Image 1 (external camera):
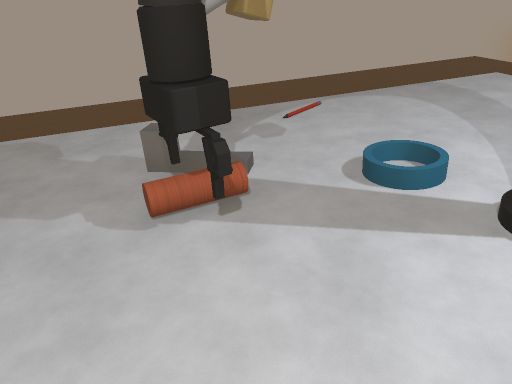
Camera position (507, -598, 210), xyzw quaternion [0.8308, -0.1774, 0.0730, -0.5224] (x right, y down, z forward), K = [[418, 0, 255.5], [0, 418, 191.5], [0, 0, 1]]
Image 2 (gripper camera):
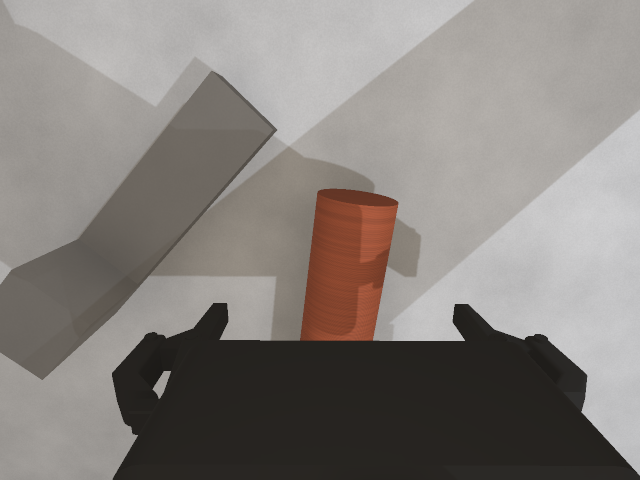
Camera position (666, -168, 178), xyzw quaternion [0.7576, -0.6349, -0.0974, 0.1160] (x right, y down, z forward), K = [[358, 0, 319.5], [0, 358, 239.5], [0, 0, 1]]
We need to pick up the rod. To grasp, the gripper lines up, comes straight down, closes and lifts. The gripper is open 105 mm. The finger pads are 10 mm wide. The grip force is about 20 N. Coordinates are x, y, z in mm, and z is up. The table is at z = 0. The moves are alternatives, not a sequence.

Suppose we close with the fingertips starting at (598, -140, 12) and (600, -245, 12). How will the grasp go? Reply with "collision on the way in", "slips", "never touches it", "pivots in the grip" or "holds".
holds

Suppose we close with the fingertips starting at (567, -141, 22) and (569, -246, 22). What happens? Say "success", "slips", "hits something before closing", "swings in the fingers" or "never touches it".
success

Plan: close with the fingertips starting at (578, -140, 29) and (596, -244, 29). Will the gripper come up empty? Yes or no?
Yes

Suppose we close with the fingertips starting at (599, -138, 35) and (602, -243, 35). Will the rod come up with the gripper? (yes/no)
no

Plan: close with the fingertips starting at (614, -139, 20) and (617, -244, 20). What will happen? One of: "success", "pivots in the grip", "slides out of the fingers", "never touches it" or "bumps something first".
success

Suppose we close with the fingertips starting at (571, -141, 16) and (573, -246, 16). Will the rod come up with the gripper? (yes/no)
yes

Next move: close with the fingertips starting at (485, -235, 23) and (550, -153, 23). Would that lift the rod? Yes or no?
No

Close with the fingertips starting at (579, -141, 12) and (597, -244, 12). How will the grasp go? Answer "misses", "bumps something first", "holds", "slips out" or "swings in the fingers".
holds

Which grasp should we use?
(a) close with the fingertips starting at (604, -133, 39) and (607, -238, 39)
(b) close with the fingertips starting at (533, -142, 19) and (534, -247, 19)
(b)
